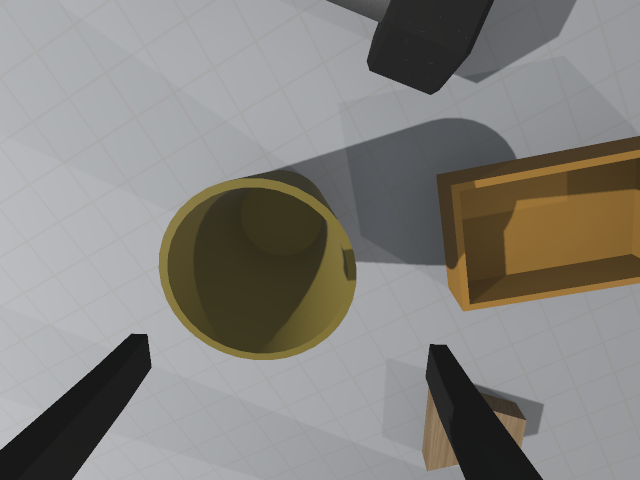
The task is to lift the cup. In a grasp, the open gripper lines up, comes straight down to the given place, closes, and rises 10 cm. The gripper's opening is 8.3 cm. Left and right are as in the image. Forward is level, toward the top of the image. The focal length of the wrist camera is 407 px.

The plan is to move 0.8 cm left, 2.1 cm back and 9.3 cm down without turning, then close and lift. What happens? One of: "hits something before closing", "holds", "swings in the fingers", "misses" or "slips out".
hits something before closing
